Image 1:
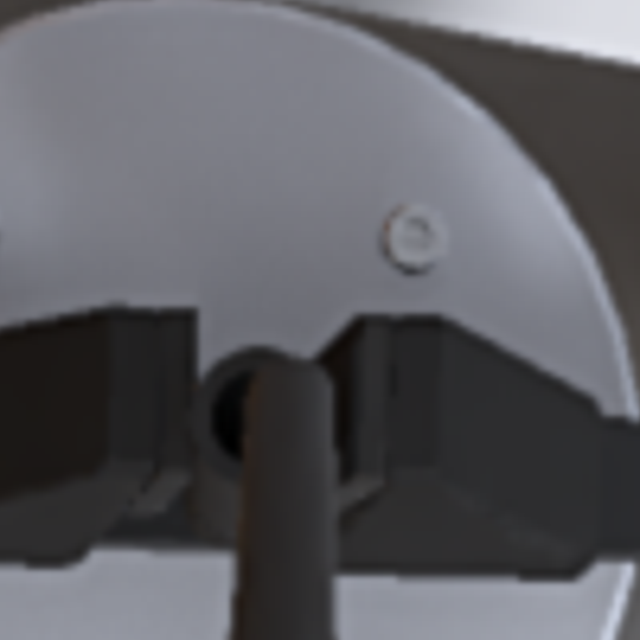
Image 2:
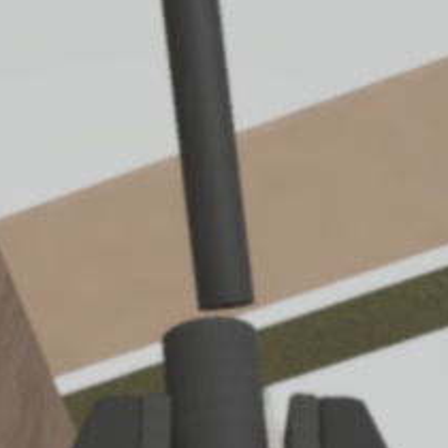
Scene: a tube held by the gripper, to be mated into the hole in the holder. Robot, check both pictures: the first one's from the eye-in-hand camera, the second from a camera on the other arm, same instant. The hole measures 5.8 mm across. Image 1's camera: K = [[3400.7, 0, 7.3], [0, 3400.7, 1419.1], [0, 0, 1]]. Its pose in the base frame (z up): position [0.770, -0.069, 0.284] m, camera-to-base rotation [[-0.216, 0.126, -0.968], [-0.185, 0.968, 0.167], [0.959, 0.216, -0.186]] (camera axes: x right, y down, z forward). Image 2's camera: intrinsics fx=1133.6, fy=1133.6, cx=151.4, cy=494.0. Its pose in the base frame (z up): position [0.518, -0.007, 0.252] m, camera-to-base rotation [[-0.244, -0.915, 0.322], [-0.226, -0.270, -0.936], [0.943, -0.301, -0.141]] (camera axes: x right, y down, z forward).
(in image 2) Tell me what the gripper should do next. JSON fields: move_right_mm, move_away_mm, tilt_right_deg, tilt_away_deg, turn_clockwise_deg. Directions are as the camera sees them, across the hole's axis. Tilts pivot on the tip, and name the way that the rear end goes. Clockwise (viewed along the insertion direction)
{"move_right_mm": -1.8, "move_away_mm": -0.7, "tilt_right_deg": 1, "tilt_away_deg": 20, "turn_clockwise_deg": 0}
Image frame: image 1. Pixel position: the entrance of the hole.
(258, 417)
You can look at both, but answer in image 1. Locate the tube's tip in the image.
(290, 399)
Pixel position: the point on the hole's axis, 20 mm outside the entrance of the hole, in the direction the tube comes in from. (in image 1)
(269, 369)
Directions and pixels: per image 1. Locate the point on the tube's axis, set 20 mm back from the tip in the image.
(288, 481)
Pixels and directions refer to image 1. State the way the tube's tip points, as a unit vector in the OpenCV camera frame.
[0.08, -0.48, 0.87]
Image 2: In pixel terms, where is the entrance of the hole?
(208, 337)
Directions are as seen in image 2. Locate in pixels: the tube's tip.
(226, 306)
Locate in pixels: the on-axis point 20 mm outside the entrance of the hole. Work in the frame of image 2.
(189, 137)
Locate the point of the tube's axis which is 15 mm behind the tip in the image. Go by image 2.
(206, 134)
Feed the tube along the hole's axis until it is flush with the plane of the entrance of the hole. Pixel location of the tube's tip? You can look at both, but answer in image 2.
(229, 338)
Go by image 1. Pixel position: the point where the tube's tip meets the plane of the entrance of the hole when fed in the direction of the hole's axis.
(288, 406)
